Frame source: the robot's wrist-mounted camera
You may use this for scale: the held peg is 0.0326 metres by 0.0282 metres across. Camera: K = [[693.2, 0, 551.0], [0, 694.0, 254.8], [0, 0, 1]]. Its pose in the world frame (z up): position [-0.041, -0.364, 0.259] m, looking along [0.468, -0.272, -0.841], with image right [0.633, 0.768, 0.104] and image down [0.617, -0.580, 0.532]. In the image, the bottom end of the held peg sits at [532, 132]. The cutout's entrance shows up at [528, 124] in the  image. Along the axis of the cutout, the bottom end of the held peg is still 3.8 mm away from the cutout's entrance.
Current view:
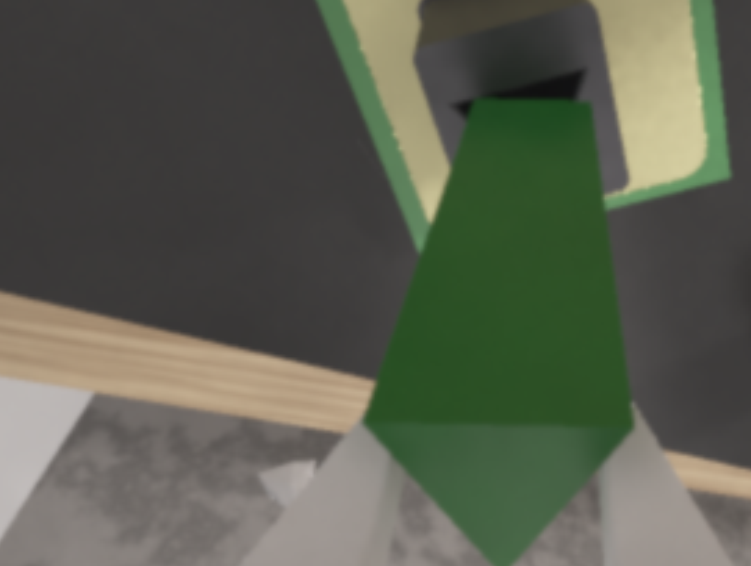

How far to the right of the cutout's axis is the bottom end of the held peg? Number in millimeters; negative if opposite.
1

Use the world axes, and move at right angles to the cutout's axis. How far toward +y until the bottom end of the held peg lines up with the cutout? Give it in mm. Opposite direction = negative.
0

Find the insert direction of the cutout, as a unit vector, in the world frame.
[0.00, 0.00, -1.00]

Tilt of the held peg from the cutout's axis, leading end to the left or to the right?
right

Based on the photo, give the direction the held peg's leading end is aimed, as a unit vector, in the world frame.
[0.11, 0.06, -0.99]

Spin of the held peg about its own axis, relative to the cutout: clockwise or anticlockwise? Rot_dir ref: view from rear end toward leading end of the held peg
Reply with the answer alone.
clockwise

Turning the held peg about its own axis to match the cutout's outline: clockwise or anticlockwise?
anticlockwise

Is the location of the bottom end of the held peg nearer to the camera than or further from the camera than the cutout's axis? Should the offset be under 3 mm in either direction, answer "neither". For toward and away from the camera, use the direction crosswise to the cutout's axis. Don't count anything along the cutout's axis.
neither

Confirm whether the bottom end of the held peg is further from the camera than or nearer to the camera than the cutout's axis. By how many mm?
further, 1 mm

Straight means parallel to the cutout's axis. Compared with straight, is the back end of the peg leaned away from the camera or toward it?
Toward the camera
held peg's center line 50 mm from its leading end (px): [525, 208]
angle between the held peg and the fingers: 4°
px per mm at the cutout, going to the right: 3.4
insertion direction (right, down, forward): [-0.10, -0.53, 0.84]
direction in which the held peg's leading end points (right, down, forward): [0.01, -0.50, 0.87]
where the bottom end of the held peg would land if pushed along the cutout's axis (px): [531, 127]
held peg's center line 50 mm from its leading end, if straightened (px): [550, 216]
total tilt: 7°
